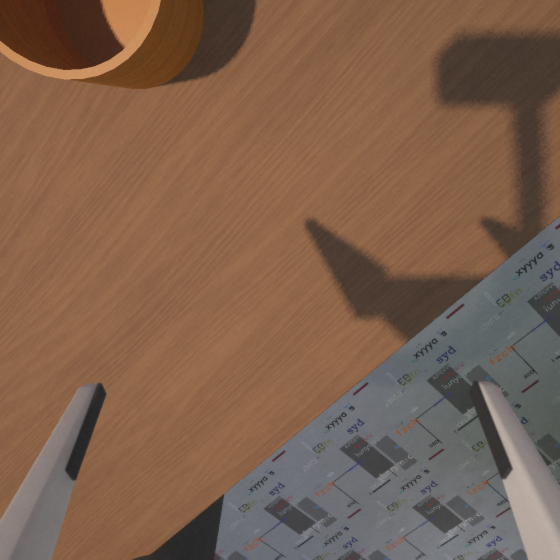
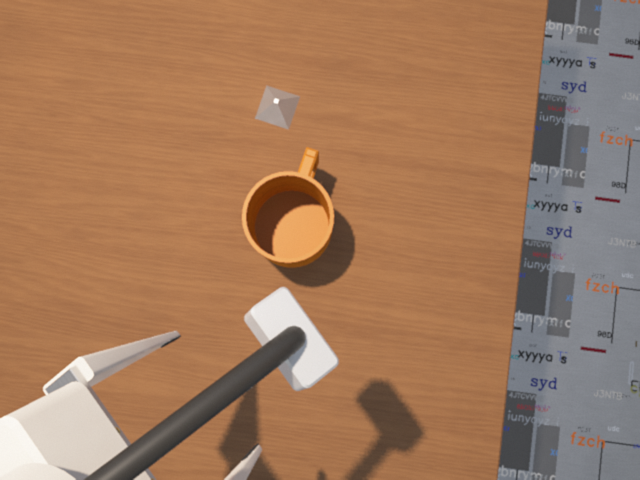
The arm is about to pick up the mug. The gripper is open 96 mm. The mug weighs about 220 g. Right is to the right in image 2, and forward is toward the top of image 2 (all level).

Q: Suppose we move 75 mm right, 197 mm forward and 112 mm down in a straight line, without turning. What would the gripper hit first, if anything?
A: Nothing
